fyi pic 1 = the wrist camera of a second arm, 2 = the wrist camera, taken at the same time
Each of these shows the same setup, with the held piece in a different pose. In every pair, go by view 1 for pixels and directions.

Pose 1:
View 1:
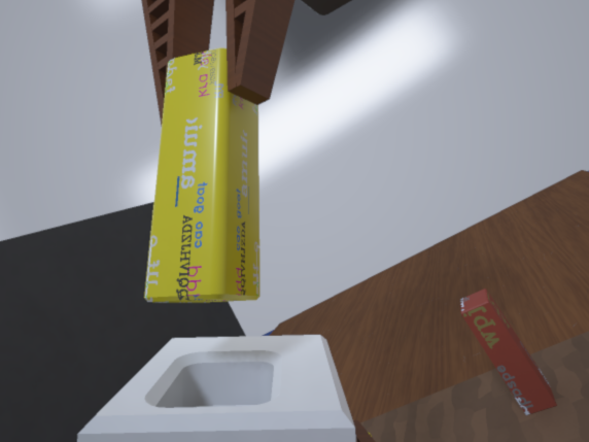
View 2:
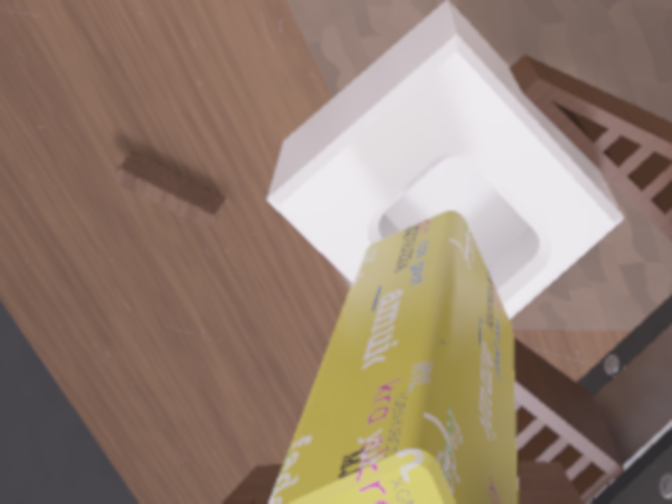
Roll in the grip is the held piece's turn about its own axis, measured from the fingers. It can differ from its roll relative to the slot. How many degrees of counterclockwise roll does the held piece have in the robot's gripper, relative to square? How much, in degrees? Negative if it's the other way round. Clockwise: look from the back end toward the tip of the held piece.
23.8
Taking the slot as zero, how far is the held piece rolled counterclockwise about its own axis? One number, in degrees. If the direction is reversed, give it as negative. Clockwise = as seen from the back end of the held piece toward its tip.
-16.6
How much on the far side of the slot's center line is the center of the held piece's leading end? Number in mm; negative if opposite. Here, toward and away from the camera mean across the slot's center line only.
4.0
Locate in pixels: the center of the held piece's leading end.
(206, 300)

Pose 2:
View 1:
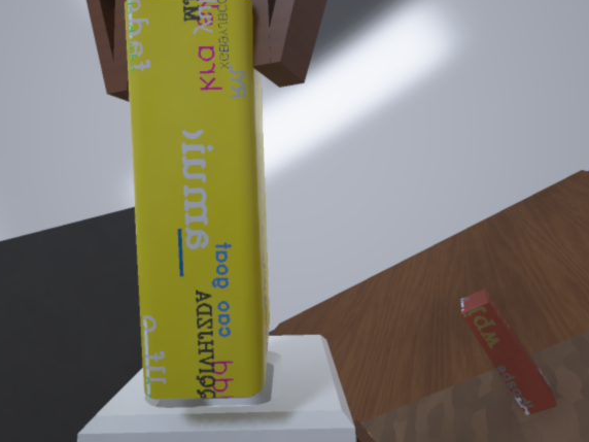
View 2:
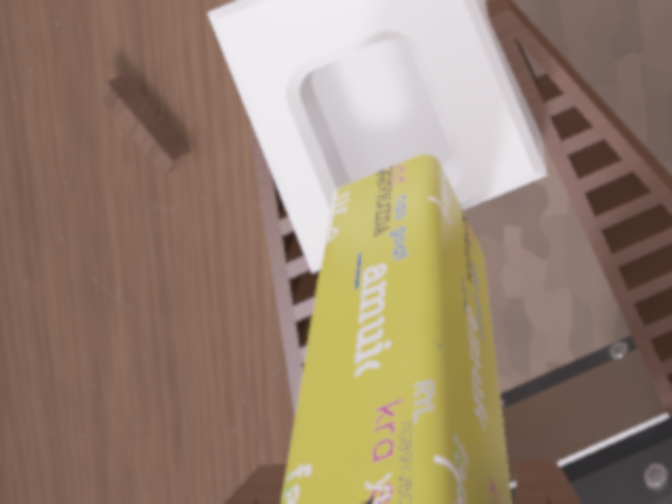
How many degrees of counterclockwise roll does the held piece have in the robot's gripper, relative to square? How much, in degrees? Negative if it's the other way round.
21.1
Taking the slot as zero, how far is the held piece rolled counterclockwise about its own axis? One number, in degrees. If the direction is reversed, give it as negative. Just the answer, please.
-0.1
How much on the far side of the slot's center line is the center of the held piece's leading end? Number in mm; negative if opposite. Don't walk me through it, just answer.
-16.0
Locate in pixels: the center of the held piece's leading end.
(215, 353)

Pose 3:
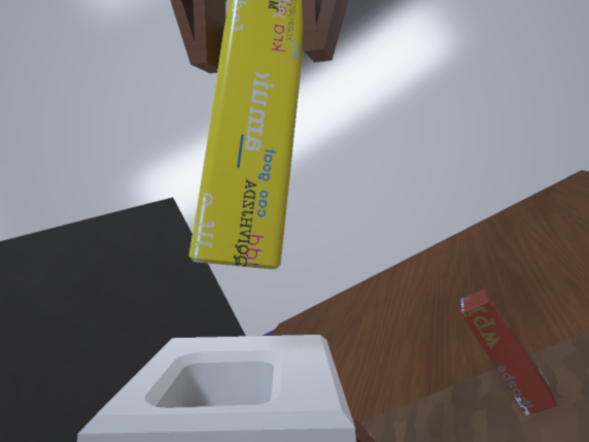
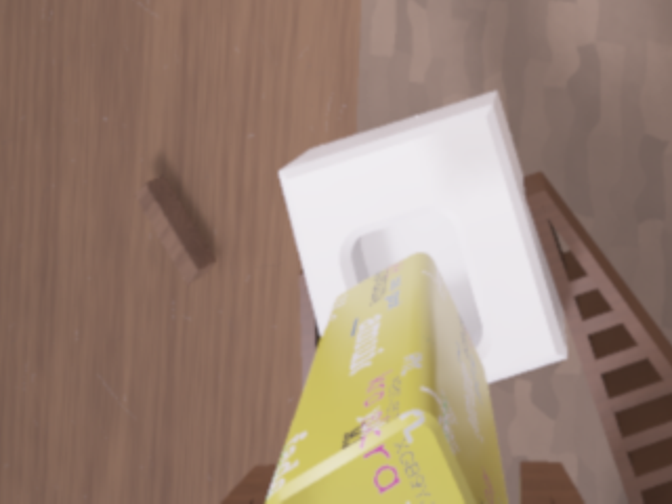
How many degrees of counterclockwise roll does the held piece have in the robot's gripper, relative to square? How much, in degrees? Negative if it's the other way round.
26.5
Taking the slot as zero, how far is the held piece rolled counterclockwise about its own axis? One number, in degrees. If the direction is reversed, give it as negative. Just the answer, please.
9.6
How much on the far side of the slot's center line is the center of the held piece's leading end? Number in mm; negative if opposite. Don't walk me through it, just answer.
0.0
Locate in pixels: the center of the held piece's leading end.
(233, 259)

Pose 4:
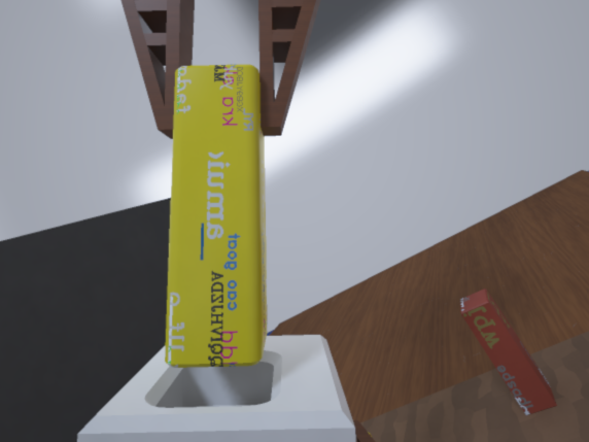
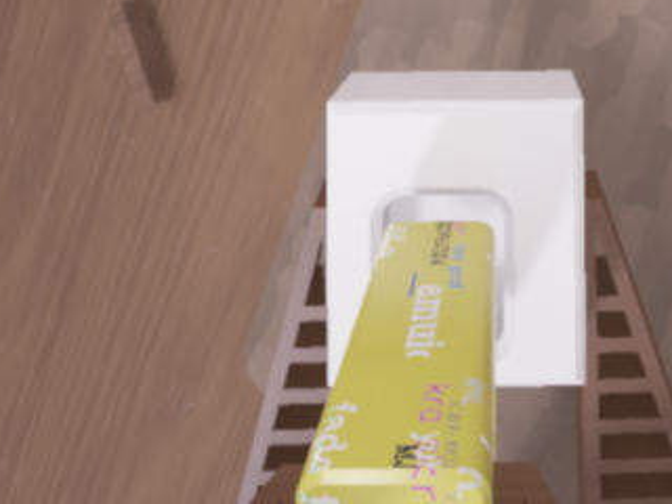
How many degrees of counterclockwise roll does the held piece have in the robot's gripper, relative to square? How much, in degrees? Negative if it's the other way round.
0.0
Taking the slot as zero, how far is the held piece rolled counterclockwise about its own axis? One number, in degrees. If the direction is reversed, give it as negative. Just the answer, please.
0.0
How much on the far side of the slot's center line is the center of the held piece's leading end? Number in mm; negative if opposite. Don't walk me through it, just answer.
0.0
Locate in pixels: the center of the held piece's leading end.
(221, 348)
